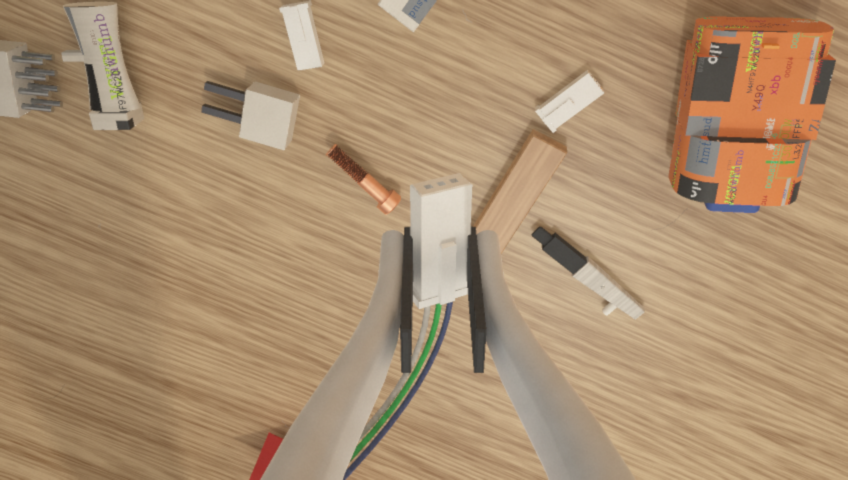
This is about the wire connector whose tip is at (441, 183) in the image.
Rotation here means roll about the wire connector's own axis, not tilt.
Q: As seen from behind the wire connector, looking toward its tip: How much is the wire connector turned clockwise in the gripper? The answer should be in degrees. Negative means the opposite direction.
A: 26
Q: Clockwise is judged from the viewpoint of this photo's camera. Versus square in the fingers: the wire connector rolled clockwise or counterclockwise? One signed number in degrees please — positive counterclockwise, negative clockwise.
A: 26
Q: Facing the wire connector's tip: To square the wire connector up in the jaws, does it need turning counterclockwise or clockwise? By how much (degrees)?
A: 26° clockwise
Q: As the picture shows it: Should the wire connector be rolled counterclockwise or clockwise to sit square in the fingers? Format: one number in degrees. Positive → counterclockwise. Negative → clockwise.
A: -26
